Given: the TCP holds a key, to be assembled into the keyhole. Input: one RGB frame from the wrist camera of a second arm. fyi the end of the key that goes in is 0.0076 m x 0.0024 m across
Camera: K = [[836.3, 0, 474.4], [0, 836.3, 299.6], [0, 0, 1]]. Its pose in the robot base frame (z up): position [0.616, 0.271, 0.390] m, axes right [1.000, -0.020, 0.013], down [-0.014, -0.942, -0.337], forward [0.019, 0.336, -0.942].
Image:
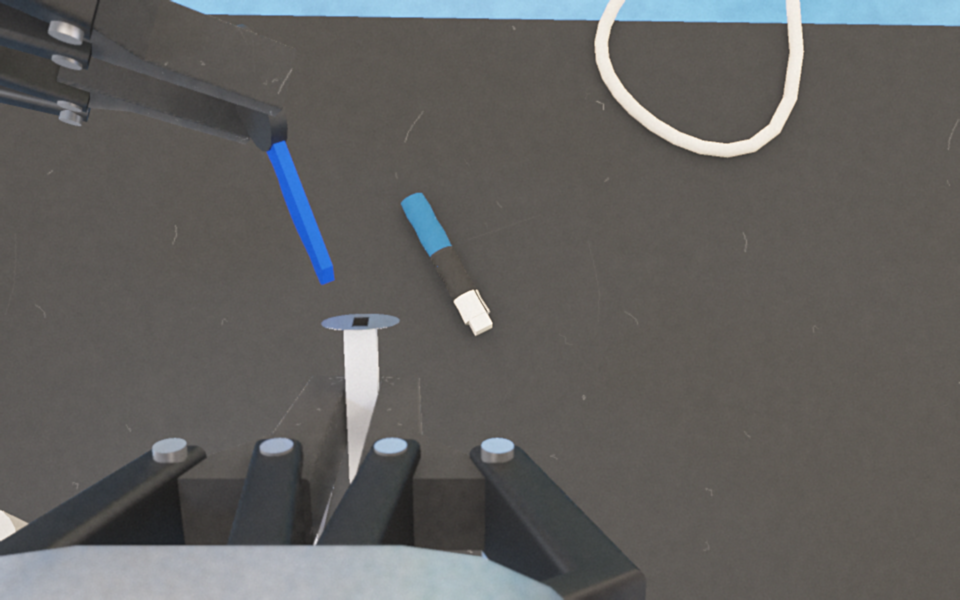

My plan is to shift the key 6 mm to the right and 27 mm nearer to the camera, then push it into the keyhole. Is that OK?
No. Tilt the key's tail end 18 deg to the right and 4 deg nearer to the camera, pivoting on its tip. Twist it 22 deg clockwise, as seen from its tail end. Then make that move, and slide it straight in.

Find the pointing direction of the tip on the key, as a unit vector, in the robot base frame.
[0.32, -0.83, -0.46]

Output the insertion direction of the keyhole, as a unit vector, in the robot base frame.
[0.00, -0.86, -0.50]

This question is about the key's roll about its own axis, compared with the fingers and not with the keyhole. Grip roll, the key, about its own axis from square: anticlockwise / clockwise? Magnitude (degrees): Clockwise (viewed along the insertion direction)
0 deg

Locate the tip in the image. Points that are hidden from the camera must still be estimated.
(327,282)

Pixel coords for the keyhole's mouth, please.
(360,321)

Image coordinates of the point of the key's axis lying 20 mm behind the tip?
(291,189)

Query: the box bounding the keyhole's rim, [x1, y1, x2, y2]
[351, 317, 369, 327]

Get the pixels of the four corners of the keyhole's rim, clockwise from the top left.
(353,317), (369,317), (367,326), (351,327)

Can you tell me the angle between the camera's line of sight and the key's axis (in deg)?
85 deg

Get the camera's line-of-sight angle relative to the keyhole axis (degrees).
78 deg

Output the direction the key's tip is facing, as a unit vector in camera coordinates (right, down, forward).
[0.33, 0.93, 0.16]

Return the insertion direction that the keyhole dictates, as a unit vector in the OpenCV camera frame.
[0.01, 0.98, 0.18]

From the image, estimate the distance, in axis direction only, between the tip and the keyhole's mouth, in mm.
3 mm

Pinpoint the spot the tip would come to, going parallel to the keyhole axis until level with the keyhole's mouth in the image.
(328,296)
